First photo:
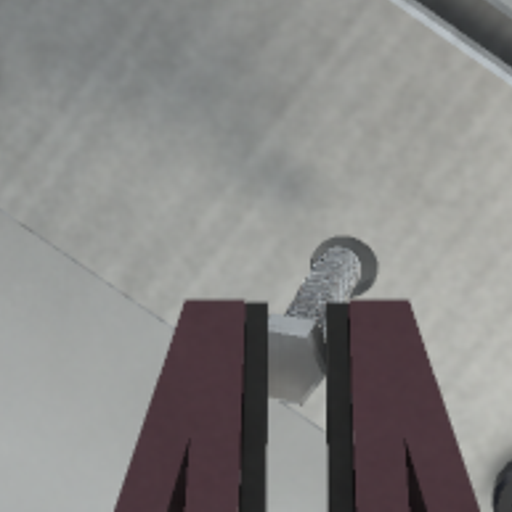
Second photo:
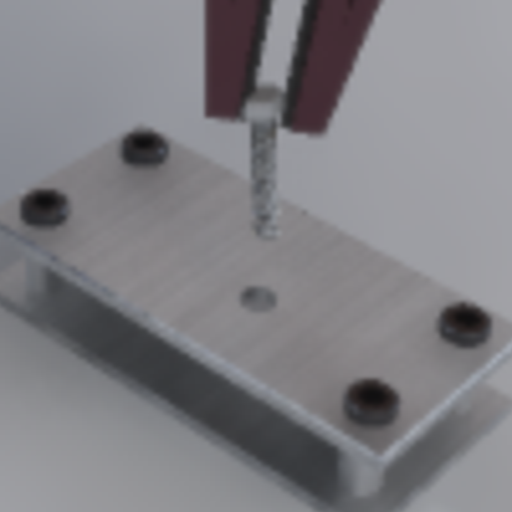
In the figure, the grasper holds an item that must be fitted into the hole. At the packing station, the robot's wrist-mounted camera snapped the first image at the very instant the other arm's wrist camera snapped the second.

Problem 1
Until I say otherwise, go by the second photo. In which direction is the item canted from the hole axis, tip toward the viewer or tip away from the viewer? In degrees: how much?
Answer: 6.1° toward
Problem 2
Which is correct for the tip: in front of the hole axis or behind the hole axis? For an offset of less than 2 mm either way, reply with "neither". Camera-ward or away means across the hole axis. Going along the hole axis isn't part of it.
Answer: behind
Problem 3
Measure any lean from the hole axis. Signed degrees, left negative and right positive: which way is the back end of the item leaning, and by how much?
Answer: -6.2°
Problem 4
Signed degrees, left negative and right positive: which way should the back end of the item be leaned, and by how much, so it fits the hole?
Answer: +6.2°
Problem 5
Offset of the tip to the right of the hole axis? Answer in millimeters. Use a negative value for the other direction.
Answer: 0.2
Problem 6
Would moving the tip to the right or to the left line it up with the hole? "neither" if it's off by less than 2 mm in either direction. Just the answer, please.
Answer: neither
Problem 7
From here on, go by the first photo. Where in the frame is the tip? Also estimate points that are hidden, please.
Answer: [339, 267]
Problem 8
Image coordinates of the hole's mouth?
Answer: [344, 267]
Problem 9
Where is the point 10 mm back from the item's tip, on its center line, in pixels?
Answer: [308, 320]
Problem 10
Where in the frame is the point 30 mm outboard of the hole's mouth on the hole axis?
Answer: [304, 491]
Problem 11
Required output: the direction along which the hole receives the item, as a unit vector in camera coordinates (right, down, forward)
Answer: [0.09, -0.27, 0.96]
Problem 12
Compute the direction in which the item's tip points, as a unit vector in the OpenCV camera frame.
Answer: [0.20, -0.16, 0.97]
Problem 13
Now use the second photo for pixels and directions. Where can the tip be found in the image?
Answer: [266, 233]
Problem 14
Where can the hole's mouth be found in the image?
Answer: [257, 299]
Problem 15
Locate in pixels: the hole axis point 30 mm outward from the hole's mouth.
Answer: [278, 78]
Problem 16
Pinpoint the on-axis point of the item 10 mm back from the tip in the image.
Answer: [263, 156]
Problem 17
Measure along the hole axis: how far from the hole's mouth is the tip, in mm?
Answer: 7.1 mm
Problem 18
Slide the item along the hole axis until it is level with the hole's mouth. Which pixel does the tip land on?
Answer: [261, 281]
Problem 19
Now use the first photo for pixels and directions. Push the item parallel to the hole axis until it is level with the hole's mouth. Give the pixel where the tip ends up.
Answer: [347, 222]
